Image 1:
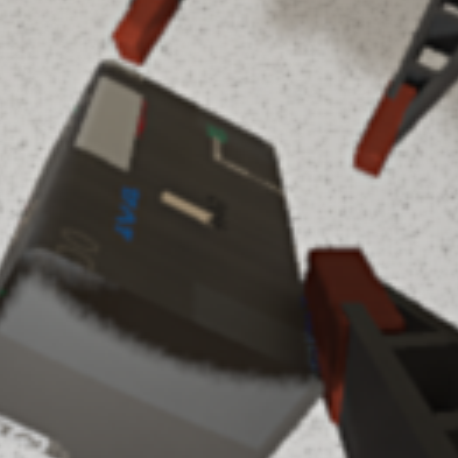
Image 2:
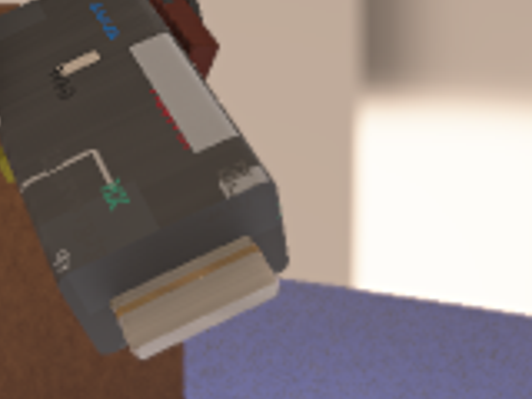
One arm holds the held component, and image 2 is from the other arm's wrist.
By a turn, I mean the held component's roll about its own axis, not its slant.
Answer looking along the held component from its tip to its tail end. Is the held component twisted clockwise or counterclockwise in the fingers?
counterclockwise
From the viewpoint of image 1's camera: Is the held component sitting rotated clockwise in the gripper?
yes
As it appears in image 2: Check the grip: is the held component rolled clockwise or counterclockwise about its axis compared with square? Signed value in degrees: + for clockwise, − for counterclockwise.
-28.1
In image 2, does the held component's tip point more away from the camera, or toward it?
toward
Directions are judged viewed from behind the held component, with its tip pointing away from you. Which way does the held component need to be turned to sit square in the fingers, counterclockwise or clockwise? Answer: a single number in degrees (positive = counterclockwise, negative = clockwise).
28.1
